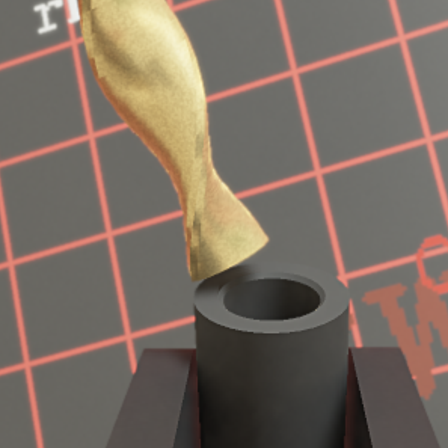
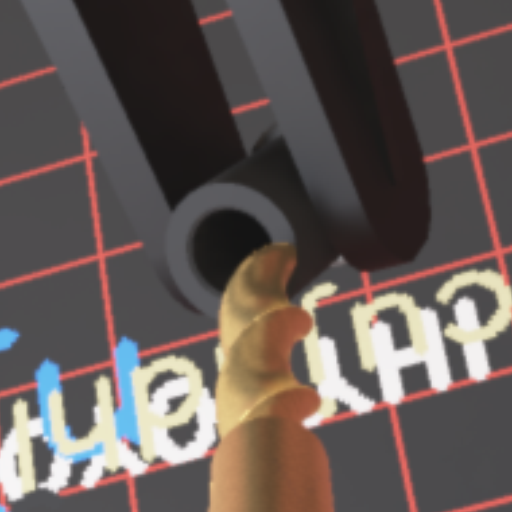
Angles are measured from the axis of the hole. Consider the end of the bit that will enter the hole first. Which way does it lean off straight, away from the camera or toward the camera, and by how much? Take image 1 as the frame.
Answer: Toward the camera, 6°

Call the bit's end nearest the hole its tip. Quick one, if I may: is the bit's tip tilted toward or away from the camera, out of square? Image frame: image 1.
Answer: Toward

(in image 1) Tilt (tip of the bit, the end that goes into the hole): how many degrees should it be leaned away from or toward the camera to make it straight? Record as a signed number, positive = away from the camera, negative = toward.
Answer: 6°

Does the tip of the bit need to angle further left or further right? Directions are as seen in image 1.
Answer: Further left

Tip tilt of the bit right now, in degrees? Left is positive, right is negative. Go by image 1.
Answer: -21°

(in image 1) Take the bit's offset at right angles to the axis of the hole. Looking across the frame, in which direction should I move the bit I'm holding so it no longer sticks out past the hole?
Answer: To the right.

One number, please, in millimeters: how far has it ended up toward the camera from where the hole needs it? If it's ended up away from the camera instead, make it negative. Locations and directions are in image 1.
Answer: -3 mm

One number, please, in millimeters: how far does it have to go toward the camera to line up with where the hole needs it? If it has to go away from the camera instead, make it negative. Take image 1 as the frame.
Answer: +3 mm
